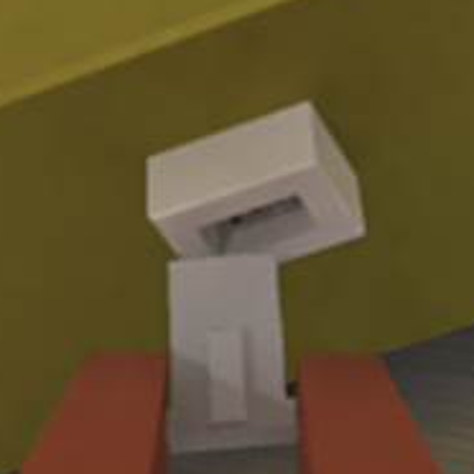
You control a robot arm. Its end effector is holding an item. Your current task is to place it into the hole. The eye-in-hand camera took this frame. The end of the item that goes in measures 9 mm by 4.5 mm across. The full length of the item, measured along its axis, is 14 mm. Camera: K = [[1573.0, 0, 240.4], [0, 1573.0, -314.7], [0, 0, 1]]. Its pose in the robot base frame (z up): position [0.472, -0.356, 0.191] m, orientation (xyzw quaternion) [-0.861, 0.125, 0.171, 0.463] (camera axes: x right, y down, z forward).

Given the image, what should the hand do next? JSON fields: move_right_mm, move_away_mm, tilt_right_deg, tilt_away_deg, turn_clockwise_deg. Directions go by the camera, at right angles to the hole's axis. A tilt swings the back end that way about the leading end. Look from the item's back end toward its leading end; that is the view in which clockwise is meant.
{"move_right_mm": 3.2, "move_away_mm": -1.9, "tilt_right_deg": 0, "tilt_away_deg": -17, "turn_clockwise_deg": -19}

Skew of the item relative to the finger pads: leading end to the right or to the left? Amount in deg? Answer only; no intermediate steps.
Left, 4 deg

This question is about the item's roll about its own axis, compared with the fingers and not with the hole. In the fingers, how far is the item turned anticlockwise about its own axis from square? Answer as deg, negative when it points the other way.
5

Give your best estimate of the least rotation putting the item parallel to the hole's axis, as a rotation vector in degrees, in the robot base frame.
[-16, 0, 6]

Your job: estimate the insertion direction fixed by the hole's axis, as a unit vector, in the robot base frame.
[0.00, 1.00, 0.00]

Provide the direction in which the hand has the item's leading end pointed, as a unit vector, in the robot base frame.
[0.11, 0.96, 0.27]

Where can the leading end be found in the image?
(223, 264)

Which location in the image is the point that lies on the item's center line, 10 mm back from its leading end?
(230, 386)

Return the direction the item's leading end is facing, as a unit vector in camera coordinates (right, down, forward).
[-0.06, -0.76, 0.65]

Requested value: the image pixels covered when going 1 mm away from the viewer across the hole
7.5

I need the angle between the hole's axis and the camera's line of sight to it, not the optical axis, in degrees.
52 deg

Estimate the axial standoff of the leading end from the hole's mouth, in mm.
2.0 mm

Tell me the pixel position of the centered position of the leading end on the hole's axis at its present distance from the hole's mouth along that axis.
(259, 247)

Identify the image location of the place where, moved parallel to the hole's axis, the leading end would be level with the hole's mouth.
(222, 245)

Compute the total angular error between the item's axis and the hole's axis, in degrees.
17 deg
